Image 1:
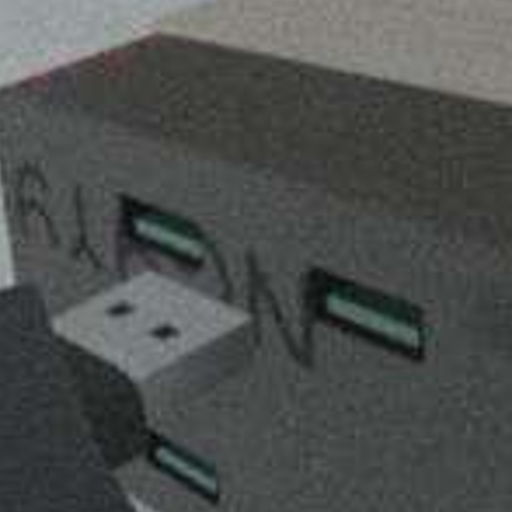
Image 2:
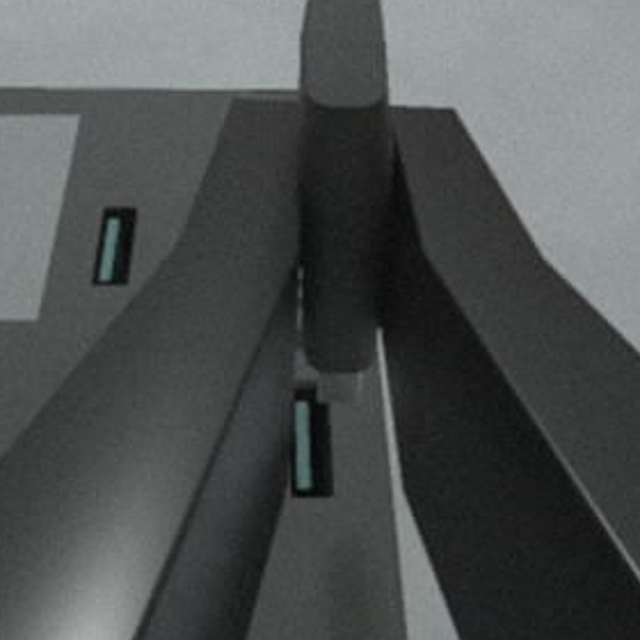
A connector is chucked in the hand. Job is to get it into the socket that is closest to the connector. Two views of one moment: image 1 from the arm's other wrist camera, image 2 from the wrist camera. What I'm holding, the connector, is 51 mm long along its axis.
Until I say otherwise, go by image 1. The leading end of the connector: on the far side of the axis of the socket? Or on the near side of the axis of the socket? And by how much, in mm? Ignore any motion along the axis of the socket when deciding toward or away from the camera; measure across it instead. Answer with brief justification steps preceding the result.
Image 1: tip at [202, 315], socket at [363, 313]
Image 2: tip at [337, 349], socket at [310, 440]
Let g be the gap along the axis, d the offset away from image 1's camera, and s the offset downward in image 1
s ≈ -4.8 mm
In image 1 it looks 10.8 mm out along the axis: 0.79 g + 0.61 d + 0.02 s = 10.8
In image 2 it looks 2.0 mm across the axis (right is positive): -0.67 d - 0.75 s = 2.0
Solving: g = 11.9 mm, d = 2.4 mm
Final answer: far side, 2.4 mm
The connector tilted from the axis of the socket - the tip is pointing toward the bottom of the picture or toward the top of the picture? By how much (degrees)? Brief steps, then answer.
Tip at [202, 315]
10 mm back along its center line: [100, 369]
If it were straight, that would be at [95, 360]
The difference has a component of 10.0 px toward the bottom of the picture
At about 12.99 px/mm, that's 10.0 / 12.99 = 0.8 mm
Its rear end leans asin(0.8 / 10) = 5° that way, so its tip points toward the top of the picture
Final answer: up, 5°
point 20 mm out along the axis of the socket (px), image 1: [155, 404]
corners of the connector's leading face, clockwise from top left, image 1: [149, 268], [254, 315], [258, 366], [154, 315]
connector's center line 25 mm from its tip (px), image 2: [340, 227]
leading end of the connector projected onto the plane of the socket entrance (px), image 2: [331, 399]
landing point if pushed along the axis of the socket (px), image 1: [320, 265]
